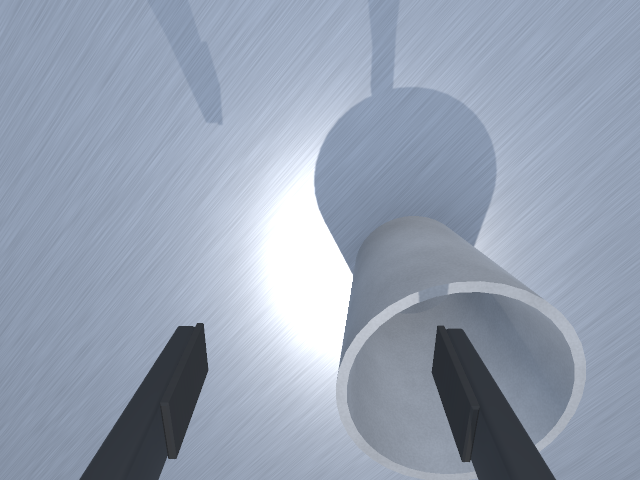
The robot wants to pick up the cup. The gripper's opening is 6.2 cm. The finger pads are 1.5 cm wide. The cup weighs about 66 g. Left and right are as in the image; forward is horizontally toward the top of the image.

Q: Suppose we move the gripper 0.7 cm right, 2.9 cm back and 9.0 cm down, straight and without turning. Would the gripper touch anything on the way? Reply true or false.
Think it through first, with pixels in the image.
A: Path of the gripper's tip: (320, 347) to (334, 287)
Height above the table: 10.3 cm to 1.3 cm
Nothing is in the way.
Answer: false

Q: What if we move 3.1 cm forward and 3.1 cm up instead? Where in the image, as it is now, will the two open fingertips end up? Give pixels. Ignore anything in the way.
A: (152, 303) and (486, 307)

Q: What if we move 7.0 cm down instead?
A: (246, 245) and (396, 247)
